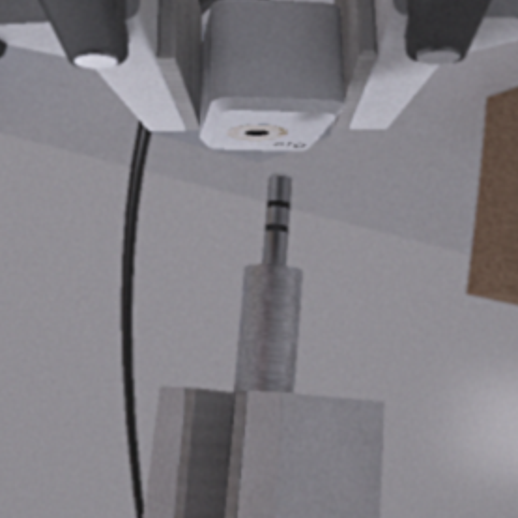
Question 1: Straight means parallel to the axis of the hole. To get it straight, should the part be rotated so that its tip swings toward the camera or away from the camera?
Toward the camera

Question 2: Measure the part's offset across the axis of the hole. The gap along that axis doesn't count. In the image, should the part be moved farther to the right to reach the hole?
No

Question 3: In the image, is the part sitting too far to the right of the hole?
Yes

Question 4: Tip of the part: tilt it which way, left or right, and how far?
5° to the left

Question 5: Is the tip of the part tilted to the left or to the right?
The tip is tilted to the right.
